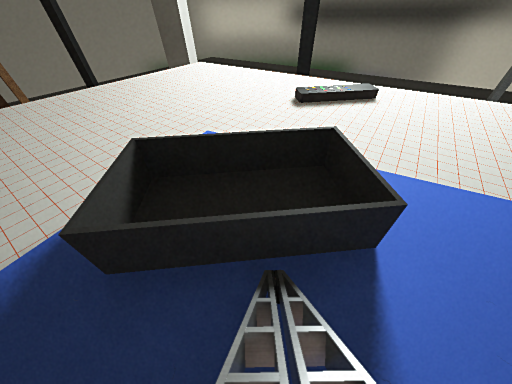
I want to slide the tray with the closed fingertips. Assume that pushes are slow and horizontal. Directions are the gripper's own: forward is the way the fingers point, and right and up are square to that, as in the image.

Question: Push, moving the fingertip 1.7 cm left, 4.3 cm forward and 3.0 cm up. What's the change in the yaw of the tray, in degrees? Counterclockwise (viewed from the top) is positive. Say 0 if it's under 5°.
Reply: 0

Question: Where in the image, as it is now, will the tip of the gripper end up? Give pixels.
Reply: (248, 214)

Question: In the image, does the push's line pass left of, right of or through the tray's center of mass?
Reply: Through it
